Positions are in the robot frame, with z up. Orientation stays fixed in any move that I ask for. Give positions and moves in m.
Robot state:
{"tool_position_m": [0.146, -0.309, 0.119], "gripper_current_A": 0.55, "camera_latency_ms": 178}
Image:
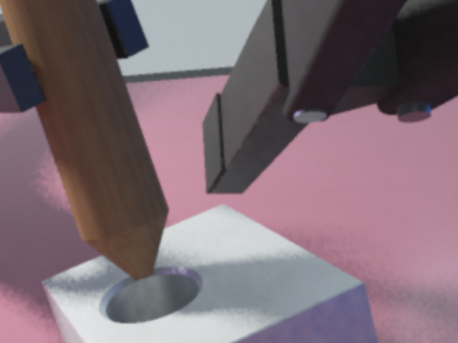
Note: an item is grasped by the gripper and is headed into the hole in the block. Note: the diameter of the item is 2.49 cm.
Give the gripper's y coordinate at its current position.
-0.309 m

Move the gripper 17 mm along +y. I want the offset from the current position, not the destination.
[0.000, 0.017, 0.000]
